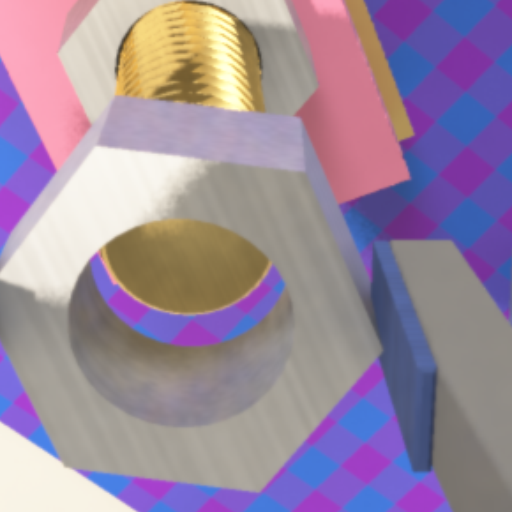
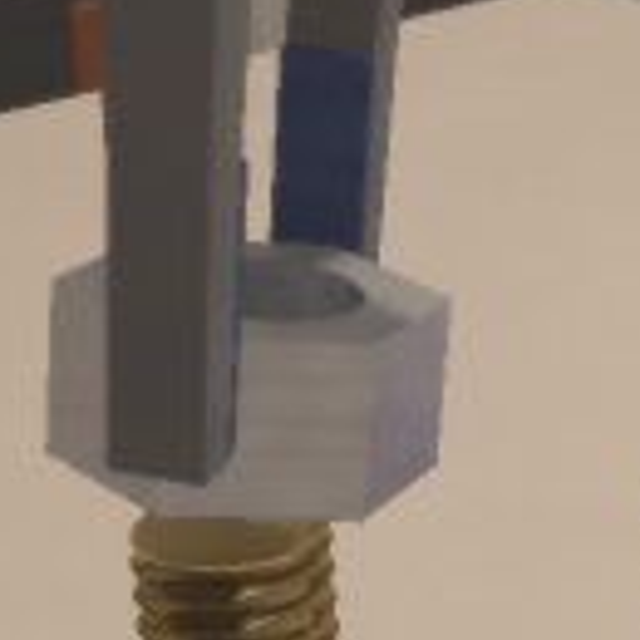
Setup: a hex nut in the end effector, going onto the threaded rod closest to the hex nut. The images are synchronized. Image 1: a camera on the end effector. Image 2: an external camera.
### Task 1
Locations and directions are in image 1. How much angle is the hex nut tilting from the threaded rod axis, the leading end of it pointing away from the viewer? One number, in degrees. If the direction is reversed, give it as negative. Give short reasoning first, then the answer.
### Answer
Leading end at (189, 254)
10 mm back along its center line: (184, 294)
If it were straight, that would be at (189, 305)
The difference has a component of 11.1 px toward the viewer
At about 9.02 px/mm, that's 11.1 / 9.02 = 1.2 mm
Its back end leans asin(1.2 / 10) = 7° that way, so its leading end points away from the viewer
Answer: +7

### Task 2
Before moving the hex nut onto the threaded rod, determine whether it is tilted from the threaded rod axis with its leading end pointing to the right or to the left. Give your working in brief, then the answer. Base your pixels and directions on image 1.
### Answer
Leading end at (189, 254)
10 mm back along its center line: (184, 294)
If it were straight, that would be at (189, 305)
The difference has a component of 5.3 px to the left
At about 10.44 px/mm, that's 5.3 / 10.44 = 0.5 mm
Its back end leans asin(0.5 / 10) = 3° that way, so its leading end points to the right
Answer: Right

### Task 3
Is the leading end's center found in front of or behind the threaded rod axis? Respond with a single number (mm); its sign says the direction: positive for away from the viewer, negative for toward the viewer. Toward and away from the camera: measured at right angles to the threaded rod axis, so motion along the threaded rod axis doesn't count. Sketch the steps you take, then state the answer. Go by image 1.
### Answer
Image 1: leading end at (189, 254), threaded rod at (188, 240)
Image 2: leading end at (244, 461), threaded rod at (229, 523)
Let g be the gap along the axis, d the offset away from image 1's camera, and s the offset to the right in image 1
s ≈ 0.1 mm
In image 1 it looks 1.4 mm out along the axis: 0.48 g + 0.88 d = 1.4
In image 2 it looks 5.7 mm out along the axis: 0.93 g + 0.13 d - 0.34 s = 5.7
Solving: g = 6.4 mm, d = -1.9 mm
Answer: -1.9

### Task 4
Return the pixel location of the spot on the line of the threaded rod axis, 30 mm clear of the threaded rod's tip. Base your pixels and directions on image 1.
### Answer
(188, 406)

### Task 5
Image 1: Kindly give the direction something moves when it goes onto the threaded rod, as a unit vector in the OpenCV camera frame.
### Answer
[0.00, -0.39, 0.92]

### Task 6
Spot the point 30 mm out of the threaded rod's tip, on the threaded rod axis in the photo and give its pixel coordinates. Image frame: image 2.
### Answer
(204, 218)

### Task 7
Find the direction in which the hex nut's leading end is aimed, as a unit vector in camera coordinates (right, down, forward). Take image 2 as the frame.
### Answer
[-0.11, 0.92, 0.38]

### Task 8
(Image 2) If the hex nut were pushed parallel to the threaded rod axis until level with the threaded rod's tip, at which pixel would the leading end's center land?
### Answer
(249, 524)

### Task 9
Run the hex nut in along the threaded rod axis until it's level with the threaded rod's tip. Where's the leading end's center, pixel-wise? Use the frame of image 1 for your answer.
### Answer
(189, 224)

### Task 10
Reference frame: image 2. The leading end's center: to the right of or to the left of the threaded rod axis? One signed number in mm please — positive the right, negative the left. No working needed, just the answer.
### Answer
+1.8

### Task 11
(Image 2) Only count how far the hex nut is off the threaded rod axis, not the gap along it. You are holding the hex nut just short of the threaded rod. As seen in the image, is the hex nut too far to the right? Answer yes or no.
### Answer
Yes
